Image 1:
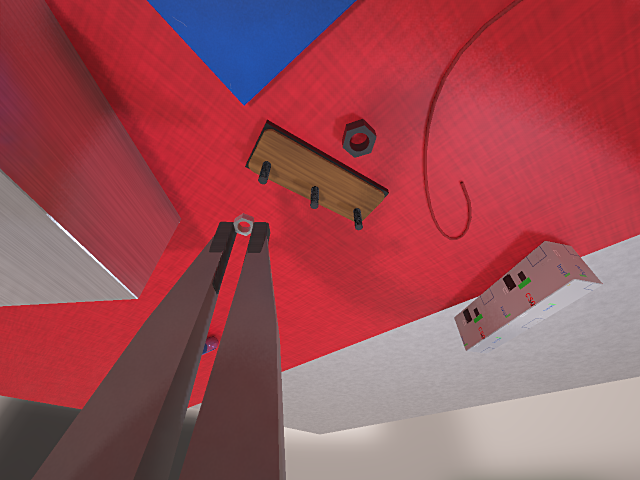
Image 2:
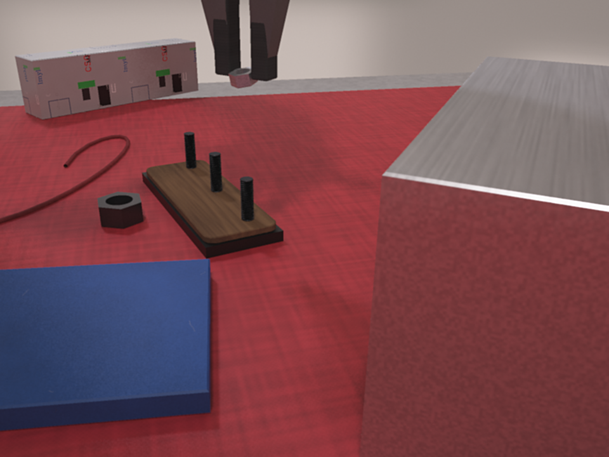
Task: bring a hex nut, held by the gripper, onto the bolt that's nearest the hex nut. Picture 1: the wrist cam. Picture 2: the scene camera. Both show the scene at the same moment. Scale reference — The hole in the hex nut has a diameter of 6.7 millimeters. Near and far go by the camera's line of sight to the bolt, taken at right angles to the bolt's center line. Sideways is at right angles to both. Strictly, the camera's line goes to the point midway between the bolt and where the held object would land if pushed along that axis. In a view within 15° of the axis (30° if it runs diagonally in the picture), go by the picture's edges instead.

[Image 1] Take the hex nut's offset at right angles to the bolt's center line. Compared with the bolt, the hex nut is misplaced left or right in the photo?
Left
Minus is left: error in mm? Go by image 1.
-3.0 mm
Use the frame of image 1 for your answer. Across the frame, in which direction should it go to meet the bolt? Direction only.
right
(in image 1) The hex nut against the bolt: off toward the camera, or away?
toward the camera
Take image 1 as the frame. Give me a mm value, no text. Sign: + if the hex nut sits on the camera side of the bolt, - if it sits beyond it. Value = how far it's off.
1.6
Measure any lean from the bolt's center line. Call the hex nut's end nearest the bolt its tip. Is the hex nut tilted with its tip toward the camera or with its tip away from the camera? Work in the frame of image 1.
It's tilted 12° with its tip away from the camera.
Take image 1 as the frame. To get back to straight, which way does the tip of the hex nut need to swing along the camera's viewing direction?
Toward the camera
